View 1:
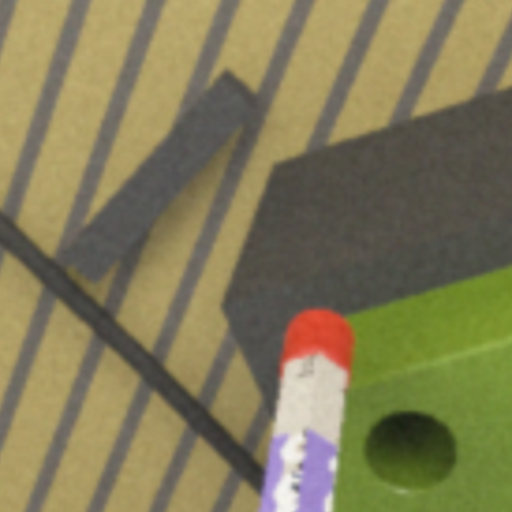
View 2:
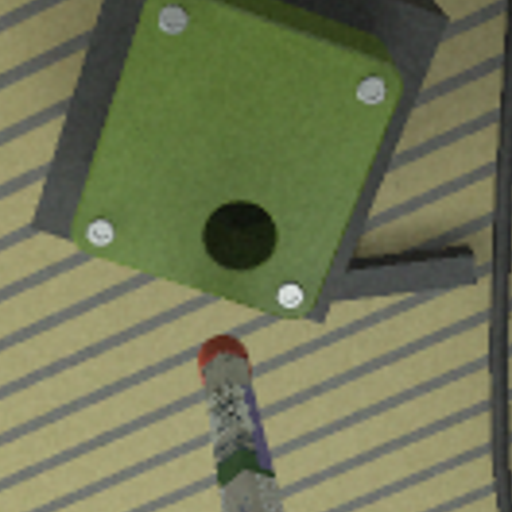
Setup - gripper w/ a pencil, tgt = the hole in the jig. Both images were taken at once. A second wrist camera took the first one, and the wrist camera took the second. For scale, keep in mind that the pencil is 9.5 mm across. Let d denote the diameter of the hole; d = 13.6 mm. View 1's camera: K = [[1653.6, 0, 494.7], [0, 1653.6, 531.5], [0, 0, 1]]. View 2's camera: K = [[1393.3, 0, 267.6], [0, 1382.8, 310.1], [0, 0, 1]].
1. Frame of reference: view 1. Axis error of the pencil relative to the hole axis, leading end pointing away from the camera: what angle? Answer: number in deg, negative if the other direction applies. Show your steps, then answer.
If it were straight, the pencil would be seen about 27° from end-on
It's seen about 34° from end-on
Its tail end leans 34 - 27 = 7° further from the camera, so its leading end points nearer to the camera
So: -7
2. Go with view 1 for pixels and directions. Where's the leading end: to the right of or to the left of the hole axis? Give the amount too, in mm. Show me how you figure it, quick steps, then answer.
Leading end at (321, 334), hole at (410, 452)
Gap along the axis ≈ 2.8 mm
Pushed straight in, it lands at (323, 326)
Its miss has a component of 108.0 px to the left
Scale that way ≈ 6.96 px/mm
Offset = 108.0 / 6.96 = 15.5 mm
So: 15.5 mm left
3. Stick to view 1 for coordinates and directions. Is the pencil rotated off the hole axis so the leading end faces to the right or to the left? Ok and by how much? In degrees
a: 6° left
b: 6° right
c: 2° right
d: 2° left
d
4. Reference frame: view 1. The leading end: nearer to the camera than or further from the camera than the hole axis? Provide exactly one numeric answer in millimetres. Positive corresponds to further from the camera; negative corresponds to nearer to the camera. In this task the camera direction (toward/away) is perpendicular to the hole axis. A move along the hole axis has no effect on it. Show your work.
View 1: leading end at (321, 334), hole at (410, 452)
View 2: leading end at (222, 357), hole at (240, 236)
Let g be the gap along the axis, d the offset away from view 1's camera, and s the offset to the right in view 1
s ≈ -15.5 mm
In view 1 it looks -14.8 mm out along the axis: 0.5 g + 0.86 d + 0.05 s = -14.8
In view 2 it looks 23.0 mm out along the axis: 0.33 g - 0.61 d - 0.72 s = 23.0
Solving: g = 2.8 mm, d = -17.9 mm
So: -17.9
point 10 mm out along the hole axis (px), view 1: (406, 487)
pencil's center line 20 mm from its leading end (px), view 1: (308, 419)
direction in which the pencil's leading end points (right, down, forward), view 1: [0.00, -0.65, 0.76]
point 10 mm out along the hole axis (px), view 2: (240, 254)
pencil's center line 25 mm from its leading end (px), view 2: (231, 400)
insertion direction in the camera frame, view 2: [-0.02, -0.38, 0.93]
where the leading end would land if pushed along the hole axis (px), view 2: (222, 351)
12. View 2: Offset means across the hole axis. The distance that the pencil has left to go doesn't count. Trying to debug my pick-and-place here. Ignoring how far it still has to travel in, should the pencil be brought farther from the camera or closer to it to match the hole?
Closer
